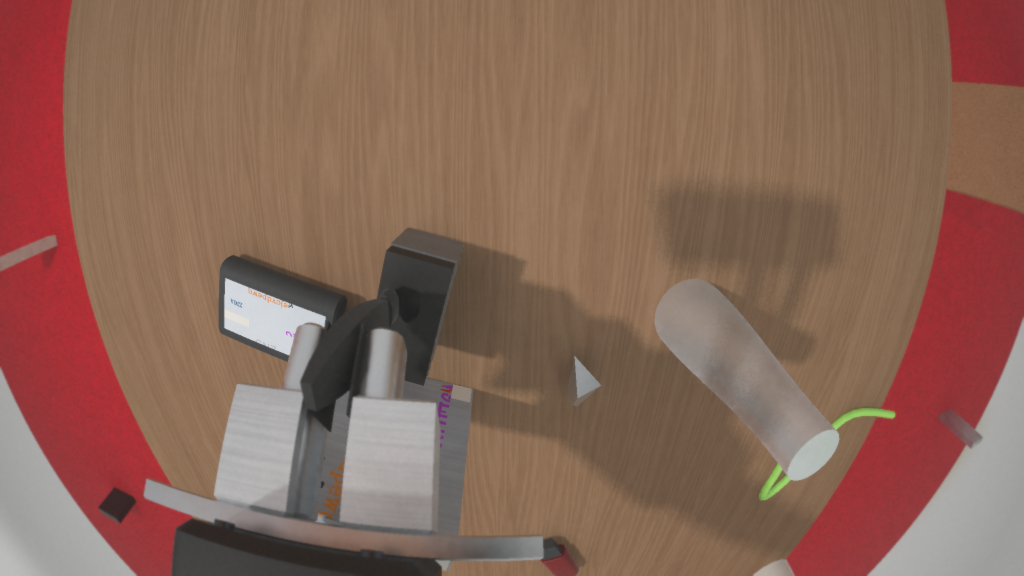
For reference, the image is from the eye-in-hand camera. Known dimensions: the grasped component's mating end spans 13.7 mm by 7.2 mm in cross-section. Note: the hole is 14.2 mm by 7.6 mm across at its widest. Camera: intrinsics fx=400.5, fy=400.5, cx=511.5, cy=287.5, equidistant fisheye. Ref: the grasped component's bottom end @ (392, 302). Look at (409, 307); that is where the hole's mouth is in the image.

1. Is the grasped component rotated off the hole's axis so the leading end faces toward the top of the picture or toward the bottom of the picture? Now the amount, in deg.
1° down
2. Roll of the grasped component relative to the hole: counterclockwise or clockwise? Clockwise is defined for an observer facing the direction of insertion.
counterclockwise
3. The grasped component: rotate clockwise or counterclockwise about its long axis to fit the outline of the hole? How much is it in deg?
13° clockwise
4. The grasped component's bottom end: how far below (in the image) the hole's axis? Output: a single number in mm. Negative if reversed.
-2.8
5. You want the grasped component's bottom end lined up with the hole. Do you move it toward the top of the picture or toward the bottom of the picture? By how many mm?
2.8 mm down
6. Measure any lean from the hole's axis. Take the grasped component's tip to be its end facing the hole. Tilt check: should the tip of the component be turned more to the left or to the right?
left
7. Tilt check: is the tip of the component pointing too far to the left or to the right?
right
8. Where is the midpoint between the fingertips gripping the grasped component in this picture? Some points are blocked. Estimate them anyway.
(352, 338)
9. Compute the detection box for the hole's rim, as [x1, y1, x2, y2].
[399, 290, 420, 323]
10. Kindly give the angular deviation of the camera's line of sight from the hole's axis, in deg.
27
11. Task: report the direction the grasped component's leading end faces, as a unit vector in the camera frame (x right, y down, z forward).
[0.08, -0.33, 0.94]
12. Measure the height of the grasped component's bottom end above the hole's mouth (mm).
2.6
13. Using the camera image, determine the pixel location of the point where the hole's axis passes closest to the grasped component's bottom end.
(408, 309)
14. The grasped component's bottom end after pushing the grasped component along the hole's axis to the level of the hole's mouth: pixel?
(394, 300)
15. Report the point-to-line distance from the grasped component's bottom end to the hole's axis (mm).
6.6
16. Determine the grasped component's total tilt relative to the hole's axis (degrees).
6
